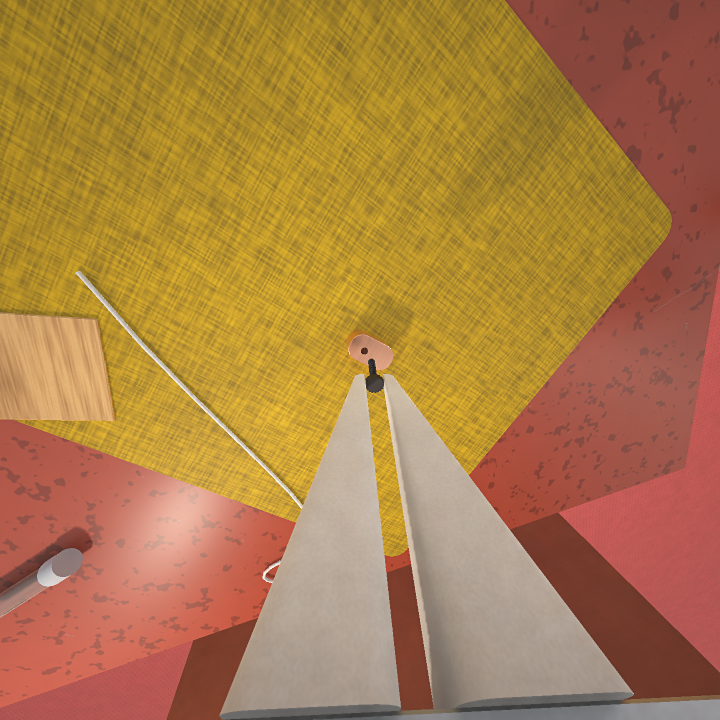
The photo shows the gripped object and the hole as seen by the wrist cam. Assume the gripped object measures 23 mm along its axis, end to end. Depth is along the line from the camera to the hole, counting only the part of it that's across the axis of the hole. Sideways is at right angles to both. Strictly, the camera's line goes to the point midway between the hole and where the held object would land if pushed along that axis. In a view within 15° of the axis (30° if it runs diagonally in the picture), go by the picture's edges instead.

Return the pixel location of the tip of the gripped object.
(371, 361)

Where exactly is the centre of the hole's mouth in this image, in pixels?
(364, 351)

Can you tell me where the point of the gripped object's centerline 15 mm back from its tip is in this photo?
(373, 376)

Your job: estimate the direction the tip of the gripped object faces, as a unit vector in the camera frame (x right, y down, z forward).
[-0.03, -0.52, 0.85]

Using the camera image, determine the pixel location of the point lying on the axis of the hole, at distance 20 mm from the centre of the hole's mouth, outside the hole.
(370, 360)

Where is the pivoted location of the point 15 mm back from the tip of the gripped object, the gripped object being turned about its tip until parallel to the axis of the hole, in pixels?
(376, 370)

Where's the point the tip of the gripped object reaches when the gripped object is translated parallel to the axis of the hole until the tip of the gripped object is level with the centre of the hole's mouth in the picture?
(364, 349)

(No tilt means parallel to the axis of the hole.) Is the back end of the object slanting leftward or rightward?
It slants leftward.

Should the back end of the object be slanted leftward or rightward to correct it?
It should be slanted rightward.

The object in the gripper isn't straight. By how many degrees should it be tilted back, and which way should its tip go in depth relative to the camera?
9°, tip away from the camera

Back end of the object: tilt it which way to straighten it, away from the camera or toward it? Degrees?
Toward the camera, 9°
